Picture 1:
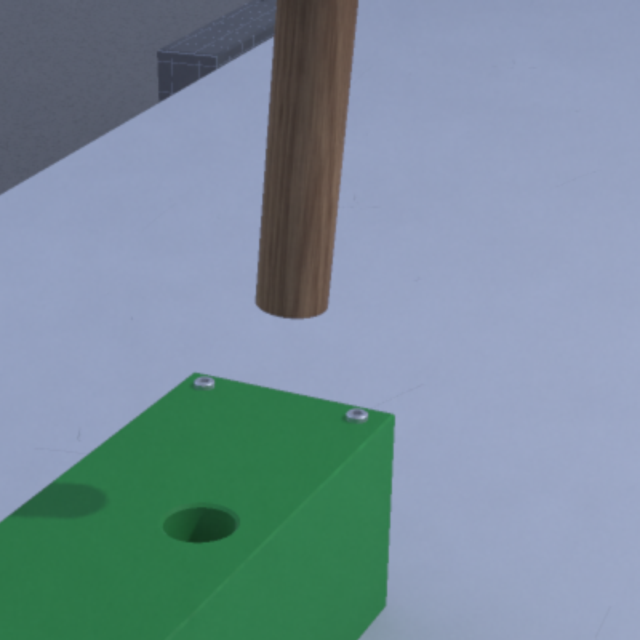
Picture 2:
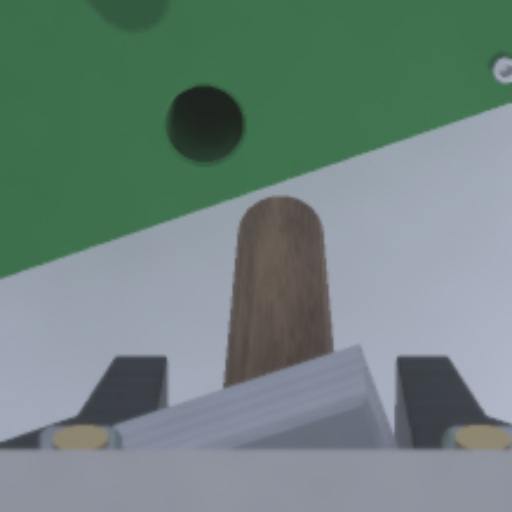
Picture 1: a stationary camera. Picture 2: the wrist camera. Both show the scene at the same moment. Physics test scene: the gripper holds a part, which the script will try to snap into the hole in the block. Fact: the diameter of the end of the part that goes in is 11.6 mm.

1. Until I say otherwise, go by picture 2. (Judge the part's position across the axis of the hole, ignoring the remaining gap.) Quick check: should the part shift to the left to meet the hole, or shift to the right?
It should shift to the left.
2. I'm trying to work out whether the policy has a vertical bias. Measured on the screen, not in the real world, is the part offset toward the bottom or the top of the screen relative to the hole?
Bottom
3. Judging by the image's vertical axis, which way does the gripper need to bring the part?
Up
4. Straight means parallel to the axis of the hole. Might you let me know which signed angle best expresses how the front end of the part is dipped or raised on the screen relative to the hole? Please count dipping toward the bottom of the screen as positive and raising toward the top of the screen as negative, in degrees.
-4°
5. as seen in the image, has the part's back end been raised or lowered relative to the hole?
it's been lowered.
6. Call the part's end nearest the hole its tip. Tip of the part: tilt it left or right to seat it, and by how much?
Right by 2°
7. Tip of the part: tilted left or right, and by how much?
Left by 2°
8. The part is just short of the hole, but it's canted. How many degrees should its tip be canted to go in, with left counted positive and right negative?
-2°
